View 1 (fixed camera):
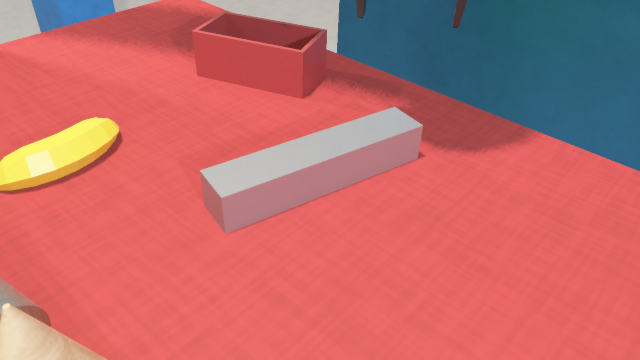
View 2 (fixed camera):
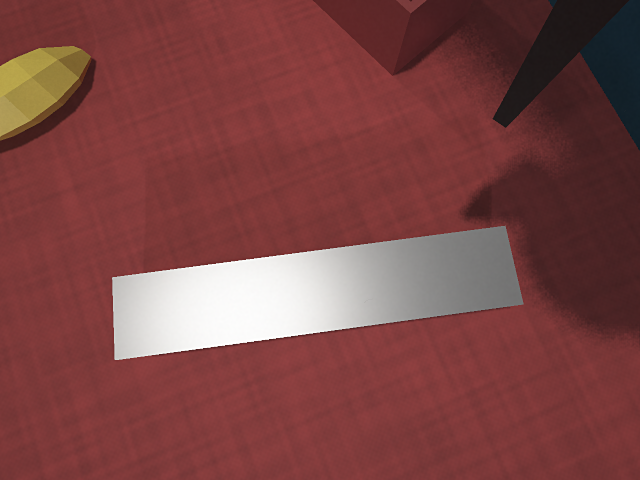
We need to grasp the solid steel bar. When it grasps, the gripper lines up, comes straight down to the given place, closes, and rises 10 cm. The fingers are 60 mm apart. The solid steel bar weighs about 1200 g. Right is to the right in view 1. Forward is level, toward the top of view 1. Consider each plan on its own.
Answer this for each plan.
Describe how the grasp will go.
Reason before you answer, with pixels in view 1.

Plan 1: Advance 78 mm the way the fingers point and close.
Open fingertips: [356, 114] and [434, 124]
Their height above the table: 22 mm
Way in: clear.
The fingers overlap it by 7 mm from their tips.
They meet a corner or a slope.
That's too steep for friction to hold.
Answer: It slips out as the fingers close.

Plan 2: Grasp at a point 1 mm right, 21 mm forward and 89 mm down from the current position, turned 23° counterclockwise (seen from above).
Open fingertips: [355, 121] and [426, 116]
Their height above the table: 11 mm
Way in: clear.
Between the pads: nothing. They close 6 mm to the side of it.
Answer: The fingers miss it, and close on air.

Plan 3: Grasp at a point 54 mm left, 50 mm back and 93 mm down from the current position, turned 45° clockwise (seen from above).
Open fingertips: [301, 151] and [348, 195]
Their height above the table: 7 mm
Way in: clear.
The fingers overlap it by 22 mm from their tips.
Width at the pads: 31 mm
Once gripped, the pads press on it head-on.
Weight: about 1200 g
Center of mass: [318, 163], 3 mm horizontally from the middle of where it's gripped
The pads can hold that.
Answer: It's held firmly, and lifts cleanly.

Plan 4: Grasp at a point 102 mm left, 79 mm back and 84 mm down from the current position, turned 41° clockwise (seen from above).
Open fingertips: [229, 163] and [276, 210]
Their height above the table: 16 mm
Way in: clear.
The fingers overlap it by 13 mm from their tips.
Width at the pads: 32 mm
Once gripped, the pads press on it head-on.
Weight: about 1200 g
Center of mass: [318, 163], 52 mm horizontally from the middle of where it's gripped
That's more twist than the pads can resist.
Answer: It swings in the fingers, since they grip too far from its center of mass.

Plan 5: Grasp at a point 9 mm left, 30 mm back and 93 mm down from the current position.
Open fingertips: [345, 152] and [425, 163]
Their height above the table: 7 mm
Way in: a finger hits the solid steel bar at [345, 131].
Answer: A finger hits the solid steel bar on the way in.

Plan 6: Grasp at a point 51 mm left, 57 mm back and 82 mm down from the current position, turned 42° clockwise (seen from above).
Open fingertips: [303, 145] and [356, 188]
Their height above the table: 18 mm
Way in: clear.
The fingers overlap it by 11 mm from their tips.
Width at the pads: 31 mm
Once gripped, the pads press on it head-on.
Weight: about 1200 g
Center of mass: [318, 163], 2 mm horizontally from the middle of where it's gripped
The pads can hold that.
Answer: It's held firmly, and lifts cleanly.

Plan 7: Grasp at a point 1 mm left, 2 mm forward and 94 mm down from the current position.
Open fingertips: [353, 130] and [429, 140]
Their height above the table: 6 mm
Way in: clear.
The fingers overlap it by 23 mm from their tips.
They meet a corner or a slope.
That's too steep for friction to hold.
Answer: It slips out as the fingers close.

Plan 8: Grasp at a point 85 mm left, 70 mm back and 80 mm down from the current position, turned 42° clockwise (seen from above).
Open fingertips: [254, 152] and [303, 197]
Their height above the table: 20 mm
Way in: clear.
The fingers overlap it by 10 mm from their tips.
Width at the pads: 32 mm
Once gripped, the pads press on it head-on.
Weight: about 1200 g
Center of mass: [318, 163], 33 mm horizontally from the middle of where it's gripped
That's more twist than the pads can resist.
Answer: It swings in the fingers, since they grip too far from its center of mass.
